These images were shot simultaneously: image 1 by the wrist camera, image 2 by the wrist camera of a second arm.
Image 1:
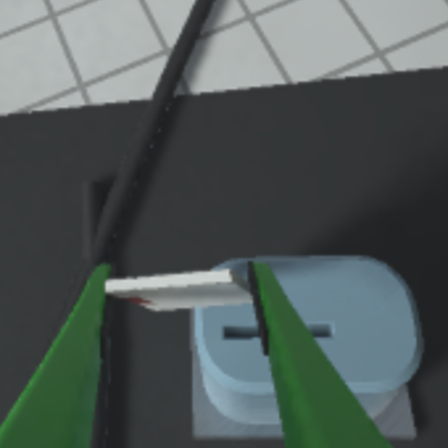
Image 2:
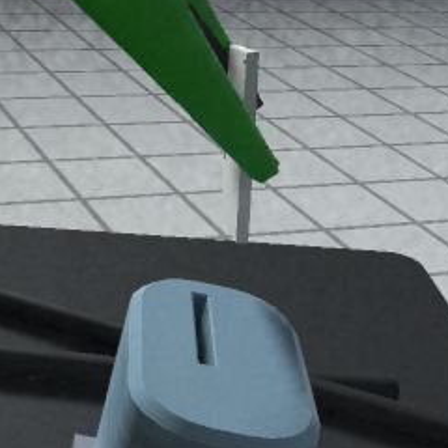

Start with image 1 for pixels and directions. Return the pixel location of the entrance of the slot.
(278, 330)
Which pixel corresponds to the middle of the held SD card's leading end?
(208, 301)
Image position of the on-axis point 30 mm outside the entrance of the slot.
(284, 288)
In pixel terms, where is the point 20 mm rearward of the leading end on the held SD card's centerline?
(183, 289)
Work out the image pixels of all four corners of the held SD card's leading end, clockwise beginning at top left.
(156, 300), (261, 291), (262, 302), (156, 310)
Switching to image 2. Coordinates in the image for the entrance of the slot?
(203, 327)
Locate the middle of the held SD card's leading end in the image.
(233, 229)
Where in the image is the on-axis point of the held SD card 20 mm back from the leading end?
(239, 117)
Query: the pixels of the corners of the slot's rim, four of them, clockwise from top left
(193, 292), (207, 295), (215, 365), (199, 362)
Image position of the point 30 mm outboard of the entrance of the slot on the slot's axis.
(248, 165)
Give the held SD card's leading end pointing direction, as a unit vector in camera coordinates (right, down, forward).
[-0.03, 0.99, 0.17]
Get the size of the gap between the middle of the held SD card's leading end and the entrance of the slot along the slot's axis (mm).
12.4
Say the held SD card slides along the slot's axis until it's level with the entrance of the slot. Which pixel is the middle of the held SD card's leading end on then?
(216, 289)
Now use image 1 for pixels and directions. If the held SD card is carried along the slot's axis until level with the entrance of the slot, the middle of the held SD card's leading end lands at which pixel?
(210, 317)
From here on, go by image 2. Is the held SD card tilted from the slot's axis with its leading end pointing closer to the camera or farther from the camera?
closer
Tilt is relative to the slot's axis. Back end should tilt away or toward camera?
toward
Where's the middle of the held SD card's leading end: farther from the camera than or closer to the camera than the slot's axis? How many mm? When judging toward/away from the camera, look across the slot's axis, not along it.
15.7 mm farther
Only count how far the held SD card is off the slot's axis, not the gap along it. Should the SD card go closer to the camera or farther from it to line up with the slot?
Closer
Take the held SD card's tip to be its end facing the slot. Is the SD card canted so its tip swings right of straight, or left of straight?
Right
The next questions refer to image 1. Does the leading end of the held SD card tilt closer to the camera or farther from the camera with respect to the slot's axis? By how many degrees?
11 degrees farther
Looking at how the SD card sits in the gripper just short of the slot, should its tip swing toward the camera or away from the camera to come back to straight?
Its tip should swing 11° toward the camera.
